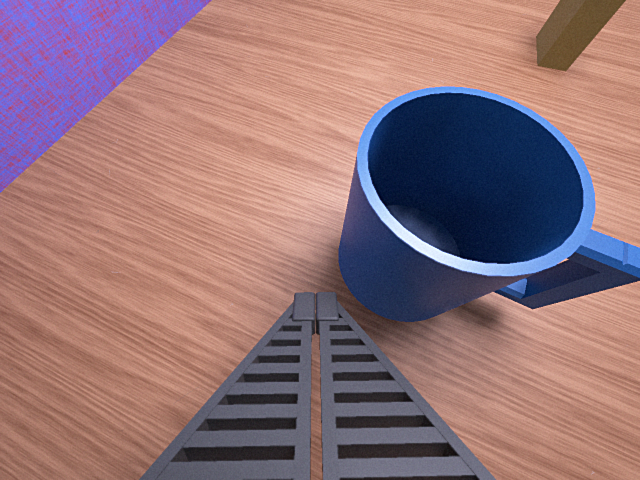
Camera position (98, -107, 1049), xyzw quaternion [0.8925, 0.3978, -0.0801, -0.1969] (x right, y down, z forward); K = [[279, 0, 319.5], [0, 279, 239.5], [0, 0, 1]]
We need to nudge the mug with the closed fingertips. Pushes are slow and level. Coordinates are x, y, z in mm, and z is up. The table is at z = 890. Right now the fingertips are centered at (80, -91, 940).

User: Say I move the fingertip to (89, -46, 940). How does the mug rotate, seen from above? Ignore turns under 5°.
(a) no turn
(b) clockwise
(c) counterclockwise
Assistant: a
